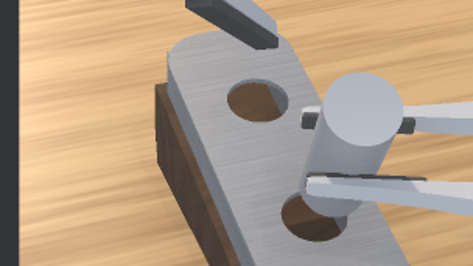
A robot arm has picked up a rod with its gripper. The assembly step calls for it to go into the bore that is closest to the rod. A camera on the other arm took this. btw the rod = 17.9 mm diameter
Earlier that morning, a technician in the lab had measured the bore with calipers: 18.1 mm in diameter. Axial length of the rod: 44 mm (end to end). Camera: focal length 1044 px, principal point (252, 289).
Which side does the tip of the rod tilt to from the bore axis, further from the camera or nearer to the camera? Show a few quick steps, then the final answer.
If it were straight, the rod would be seen about 42° from end-on
It's seen about 24° from end-on
Its rear end leans 42 - 24 = 18° nearer to the camera, so its tip points further from the camera
So: further
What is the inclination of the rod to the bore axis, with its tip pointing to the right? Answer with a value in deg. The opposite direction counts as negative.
-4
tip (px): (332, 185)
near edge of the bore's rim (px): (309, 241)
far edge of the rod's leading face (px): (339, 154)
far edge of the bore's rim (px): (319, 190)
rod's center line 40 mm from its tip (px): (359, 117)
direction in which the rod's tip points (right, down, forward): [-0.08, 0.28, 0.96]
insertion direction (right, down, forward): [-0.08, 0.58, 0.81]
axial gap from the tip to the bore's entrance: 11.7 mm
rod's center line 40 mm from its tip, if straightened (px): (356, 68)
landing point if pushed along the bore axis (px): (326, 214)
